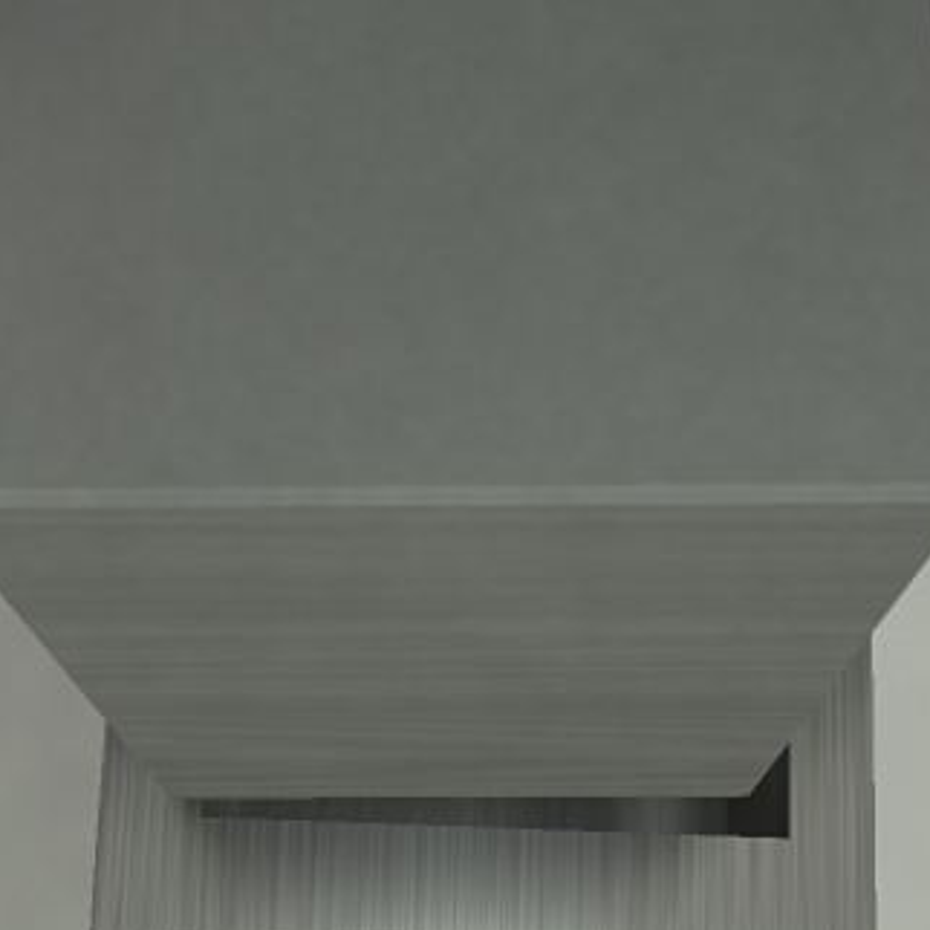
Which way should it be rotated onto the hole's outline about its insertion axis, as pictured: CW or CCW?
CW

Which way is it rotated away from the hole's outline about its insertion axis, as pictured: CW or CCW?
CCW

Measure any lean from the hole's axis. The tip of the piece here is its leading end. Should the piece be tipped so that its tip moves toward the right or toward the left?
Its tip should move toward the left.

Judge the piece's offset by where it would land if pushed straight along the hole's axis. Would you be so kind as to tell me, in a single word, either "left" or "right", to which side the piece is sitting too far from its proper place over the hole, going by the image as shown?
left
